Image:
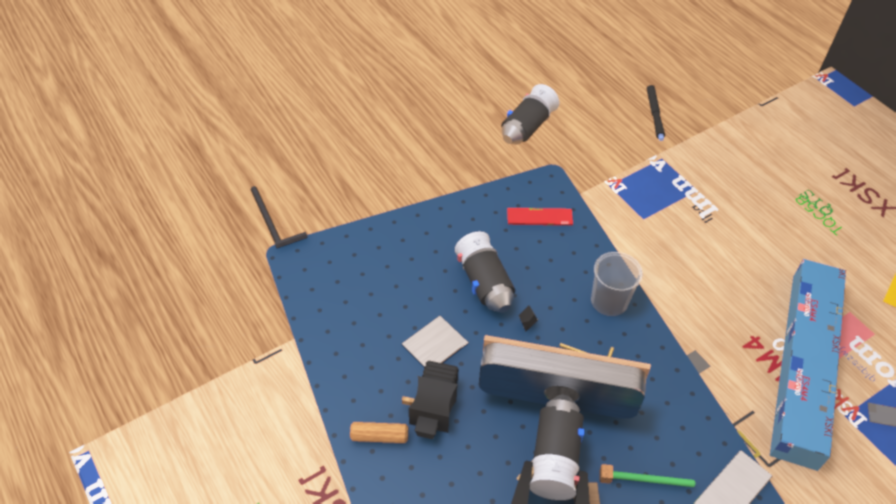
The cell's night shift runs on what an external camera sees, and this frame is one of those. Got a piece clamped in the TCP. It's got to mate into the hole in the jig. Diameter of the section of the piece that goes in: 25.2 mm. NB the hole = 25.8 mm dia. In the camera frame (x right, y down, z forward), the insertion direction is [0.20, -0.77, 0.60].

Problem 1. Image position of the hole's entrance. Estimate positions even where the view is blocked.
(561, 394)

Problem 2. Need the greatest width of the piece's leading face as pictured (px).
14

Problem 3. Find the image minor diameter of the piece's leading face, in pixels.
7

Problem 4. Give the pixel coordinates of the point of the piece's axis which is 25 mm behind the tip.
(560, 427)

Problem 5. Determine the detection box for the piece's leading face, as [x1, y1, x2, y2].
[556, 394, 571, 401]

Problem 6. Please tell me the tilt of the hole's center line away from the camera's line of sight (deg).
61

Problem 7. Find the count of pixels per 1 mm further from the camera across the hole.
0.6

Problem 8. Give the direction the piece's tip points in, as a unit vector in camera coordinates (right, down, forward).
[0.20, -0.77, 0.60]

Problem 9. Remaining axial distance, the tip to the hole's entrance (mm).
2.1 mm

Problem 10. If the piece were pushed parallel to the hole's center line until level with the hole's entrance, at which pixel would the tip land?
(564, 395)

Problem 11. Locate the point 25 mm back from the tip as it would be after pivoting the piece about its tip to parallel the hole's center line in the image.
(560, 427)

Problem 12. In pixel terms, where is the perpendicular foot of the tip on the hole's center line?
(561, 397)

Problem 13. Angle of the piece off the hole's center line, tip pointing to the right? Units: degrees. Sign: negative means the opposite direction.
0

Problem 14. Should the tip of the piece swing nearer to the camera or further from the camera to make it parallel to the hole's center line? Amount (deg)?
0 degrees

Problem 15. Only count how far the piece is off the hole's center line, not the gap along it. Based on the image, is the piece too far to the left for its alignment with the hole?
No

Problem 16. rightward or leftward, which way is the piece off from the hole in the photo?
rightward

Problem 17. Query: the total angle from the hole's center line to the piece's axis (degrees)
0
